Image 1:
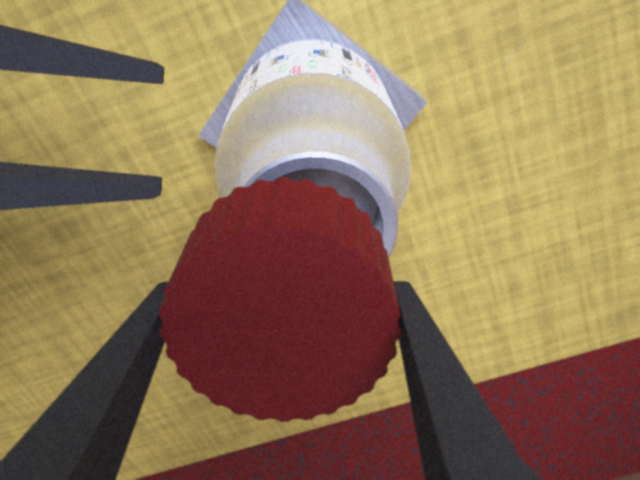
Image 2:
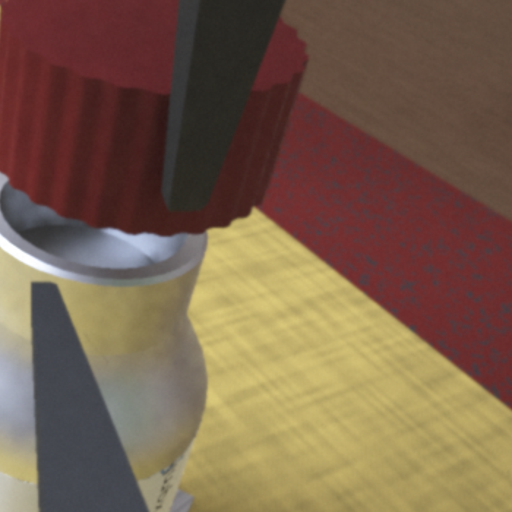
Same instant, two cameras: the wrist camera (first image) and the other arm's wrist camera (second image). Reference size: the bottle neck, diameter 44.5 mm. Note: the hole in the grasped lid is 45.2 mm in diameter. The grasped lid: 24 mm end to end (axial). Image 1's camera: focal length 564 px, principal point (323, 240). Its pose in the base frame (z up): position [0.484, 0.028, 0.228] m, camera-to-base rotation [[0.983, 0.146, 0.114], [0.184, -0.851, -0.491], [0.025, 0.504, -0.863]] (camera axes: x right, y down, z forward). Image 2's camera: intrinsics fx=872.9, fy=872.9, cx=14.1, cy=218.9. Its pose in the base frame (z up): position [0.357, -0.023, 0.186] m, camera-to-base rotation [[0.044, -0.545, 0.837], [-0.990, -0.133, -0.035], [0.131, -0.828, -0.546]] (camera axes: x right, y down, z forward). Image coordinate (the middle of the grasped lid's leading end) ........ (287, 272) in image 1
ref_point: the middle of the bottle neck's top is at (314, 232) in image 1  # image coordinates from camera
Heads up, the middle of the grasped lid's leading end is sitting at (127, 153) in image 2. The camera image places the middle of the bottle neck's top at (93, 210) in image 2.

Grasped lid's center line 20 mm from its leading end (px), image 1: (281, 322)
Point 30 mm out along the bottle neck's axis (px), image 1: (316, 300)
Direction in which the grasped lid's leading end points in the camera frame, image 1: [0.00, -0.47, 0.88]
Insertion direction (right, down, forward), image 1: [-0.03, -0.50, 0.86]
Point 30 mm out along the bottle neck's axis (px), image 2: (124, 65)
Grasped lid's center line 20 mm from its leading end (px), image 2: (148, 47)
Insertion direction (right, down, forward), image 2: [-0.13, 0.83, 0.55]
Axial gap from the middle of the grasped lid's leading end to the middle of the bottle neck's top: 16 mm
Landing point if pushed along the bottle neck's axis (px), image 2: (109, 231)
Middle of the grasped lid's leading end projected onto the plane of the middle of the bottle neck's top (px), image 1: (288, 238)
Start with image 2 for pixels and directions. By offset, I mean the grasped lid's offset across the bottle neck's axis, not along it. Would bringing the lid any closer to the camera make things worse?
Yes
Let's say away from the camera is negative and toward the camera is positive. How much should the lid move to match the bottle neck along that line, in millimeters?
-6 mm
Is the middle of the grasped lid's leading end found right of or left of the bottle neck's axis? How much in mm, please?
Right, 4 mm
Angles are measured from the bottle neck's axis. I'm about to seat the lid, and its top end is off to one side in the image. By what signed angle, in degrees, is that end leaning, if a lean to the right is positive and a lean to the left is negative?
-2°
